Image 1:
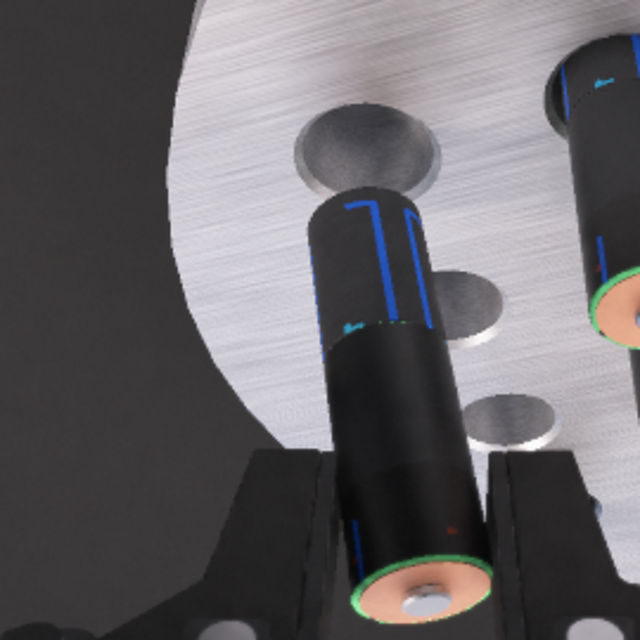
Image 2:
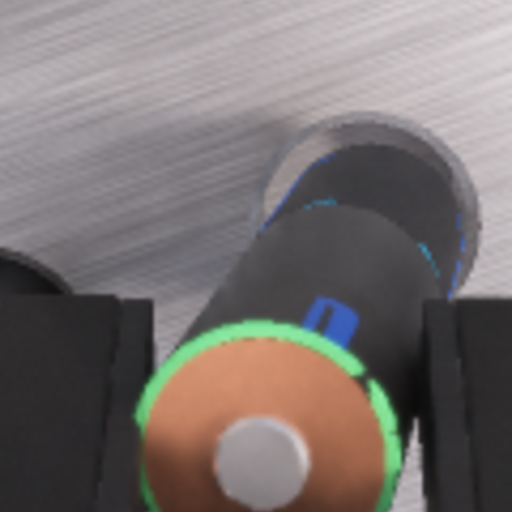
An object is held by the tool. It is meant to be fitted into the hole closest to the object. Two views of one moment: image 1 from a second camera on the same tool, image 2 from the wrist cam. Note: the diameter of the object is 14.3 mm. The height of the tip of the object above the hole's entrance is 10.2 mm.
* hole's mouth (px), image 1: (367, 159)
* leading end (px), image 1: (364, 225)
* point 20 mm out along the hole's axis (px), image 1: (362, 275)
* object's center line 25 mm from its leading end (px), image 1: (391, 387)
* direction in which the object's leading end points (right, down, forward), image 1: [-0.18, -0.77, 0.62]
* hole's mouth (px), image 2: (364, 226)
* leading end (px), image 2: (371, 234)
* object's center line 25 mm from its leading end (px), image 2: (328, 324)
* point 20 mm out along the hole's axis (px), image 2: (374, 289)
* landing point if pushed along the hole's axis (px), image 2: (366, 205)
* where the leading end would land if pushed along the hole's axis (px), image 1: (367, 169)
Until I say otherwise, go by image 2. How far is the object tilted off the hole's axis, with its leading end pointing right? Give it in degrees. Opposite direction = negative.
9
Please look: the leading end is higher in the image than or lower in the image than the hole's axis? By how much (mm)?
1.8 mm higher
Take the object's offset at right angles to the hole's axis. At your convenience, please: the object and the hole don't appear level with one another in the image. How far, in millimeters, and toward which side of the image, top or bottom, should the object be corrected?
Toward the bottom, 1.8 mm
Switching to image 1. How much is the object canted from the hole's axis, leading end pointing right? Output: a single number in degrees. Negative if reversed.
-9
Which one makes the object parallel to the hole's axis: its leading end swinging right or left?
right
